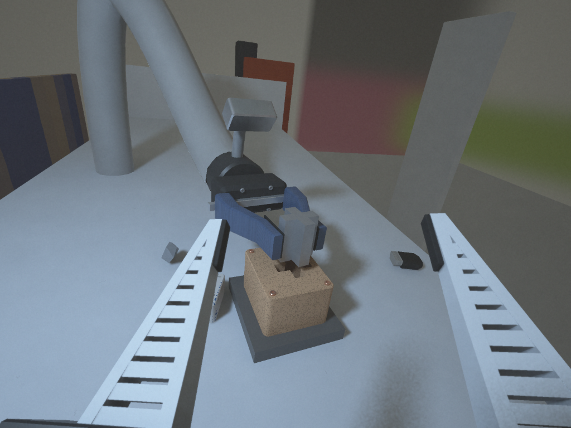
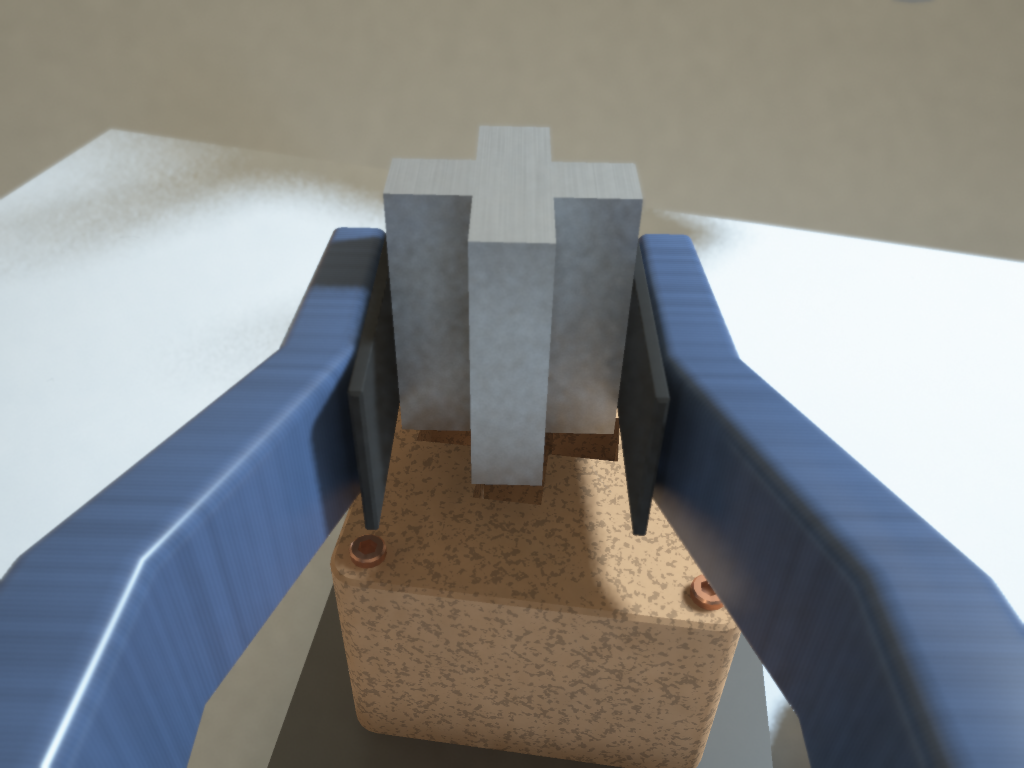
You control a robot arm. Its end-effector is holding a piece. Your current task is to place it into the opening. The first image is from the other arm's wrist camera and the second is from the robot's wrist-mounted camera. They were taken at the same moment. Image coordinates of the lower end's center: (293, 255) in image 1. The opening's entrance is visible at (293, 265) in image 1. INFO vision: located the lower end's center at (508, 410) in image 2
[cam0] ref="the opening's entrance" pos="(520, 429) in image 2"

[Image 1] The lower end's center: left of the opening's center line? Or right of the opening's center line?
left
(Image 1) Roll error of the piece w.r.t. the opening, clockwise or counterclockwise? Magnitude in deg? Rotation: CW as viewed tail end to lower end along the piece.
counterclockwise, 7 degrees
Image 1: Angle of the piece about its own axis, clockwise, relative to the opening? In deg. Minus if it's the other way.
-7
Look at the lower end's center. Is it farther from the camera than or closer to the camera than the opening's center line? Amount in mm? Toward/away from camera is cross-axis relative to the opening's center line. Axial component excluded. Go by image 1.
farther, 5 mm
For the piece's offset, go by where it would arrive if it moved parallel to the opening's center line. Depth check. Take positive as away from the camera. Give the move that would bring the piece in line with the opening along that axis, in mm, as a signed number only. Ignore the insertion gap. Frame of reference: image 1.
-5
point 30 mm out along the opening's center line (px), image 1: (297, 237)
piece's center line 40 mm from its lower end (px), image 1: (299, 216)
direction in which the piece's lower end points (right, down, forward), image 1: [-0.11, 0.89, 0.44]
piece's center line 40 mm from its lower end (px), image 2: (513, 185)
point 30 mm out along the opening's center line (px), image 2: (525, 282)
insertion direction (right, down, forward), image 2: [-0.02, 0.77, 0.63]
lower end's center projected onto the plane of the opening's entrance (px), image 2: (507, 445)
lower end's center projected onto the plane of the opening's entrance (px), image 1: (292, 262)
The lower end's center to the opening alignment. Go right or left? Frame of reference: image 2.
right
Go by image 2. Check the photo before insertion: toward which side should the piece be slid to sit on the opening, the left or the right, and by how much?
The right, 2 mm
